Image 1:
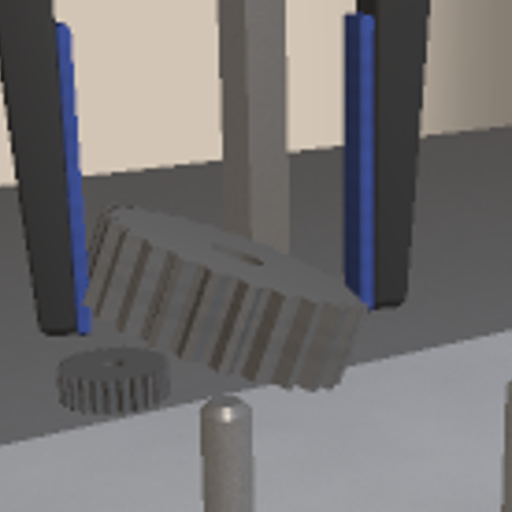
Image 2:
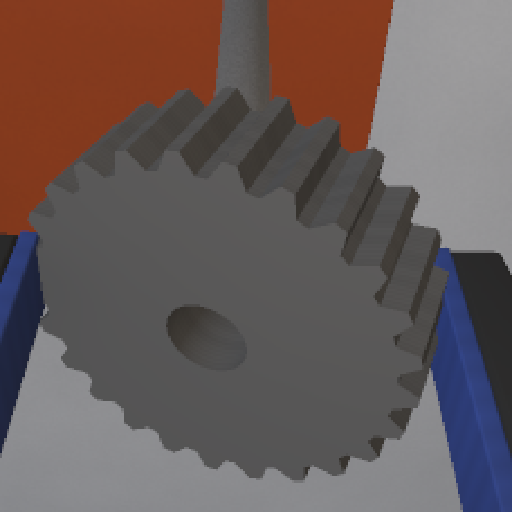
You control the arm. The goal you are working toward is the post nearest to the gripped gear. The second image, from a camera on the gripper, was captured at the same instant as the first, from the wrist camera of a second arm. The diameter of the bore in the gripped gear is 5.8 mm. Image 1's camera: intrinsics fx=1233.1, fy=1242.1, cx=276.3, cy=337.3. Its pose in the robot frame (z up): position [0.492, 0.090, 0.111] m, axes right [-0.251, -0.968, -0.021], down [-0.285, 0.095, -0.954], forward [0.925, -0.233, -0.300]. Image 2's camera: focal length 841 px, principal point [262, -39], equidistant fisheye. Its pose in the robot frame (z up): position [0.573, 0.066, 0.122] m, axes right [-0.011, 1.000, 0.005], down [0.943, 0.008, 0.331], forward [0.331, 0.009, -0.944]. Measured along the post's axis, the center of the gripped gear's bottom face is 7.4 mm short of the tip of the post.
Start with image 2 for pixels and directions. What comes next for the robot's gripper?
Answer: Tilt the gripped gear's back end 21.5 deg to the right, pivoting on its leading end. Move the gripped gear 1.3 mm to the left and 0.7 mm nearer to the camera. Then guide it straight on.
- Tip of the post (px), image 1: [225, 401]
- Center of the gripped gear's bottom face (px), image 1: [209, 333]
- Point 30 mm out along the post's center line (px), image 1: [215, 115]
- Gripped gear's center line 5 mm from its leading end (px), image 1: [225, 289]
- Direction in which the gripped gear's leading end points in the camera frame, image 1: [-0.34, 0.92, 0.20]
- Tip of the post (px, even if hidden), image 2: [239, 198]
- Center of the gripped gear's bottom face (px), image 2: [254, 263]
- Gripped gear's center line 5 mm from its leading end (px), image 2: [228, 304]
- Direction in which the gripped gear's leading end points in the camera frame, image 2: [0.36, -0.29, 0.88]
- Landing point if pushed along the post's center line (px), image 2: [255, 206]
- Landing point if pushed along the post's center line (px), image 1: [212, 400]
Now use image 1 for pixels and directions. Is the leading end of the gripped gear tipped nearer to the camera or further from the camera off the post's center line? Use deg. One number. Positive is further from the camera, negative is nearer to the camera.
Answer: -3.7
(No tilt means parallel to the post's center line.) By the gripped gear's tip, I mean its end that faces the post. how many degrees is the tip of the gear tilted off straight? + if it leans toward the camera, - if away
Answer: +3.7°
